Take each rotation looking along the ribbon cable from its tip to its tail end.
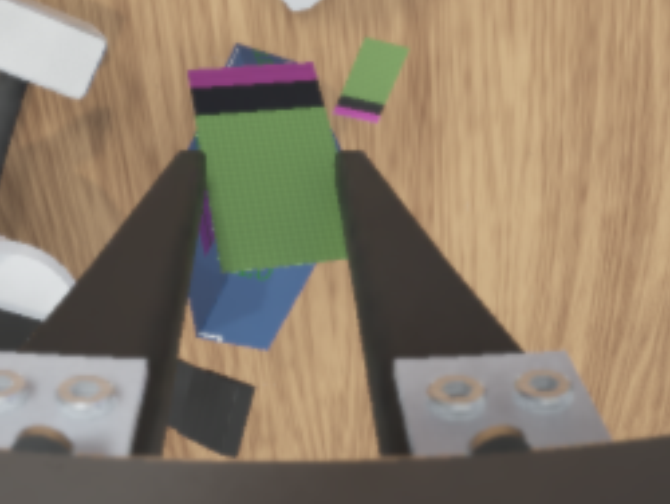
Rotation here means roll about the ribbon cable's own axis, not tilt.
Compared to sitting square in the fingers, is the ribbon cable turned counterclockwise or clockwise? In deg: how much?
counterclockwise, 8°
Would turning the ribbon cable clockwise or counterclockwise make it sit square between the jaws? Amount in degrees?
clockwise, 8°
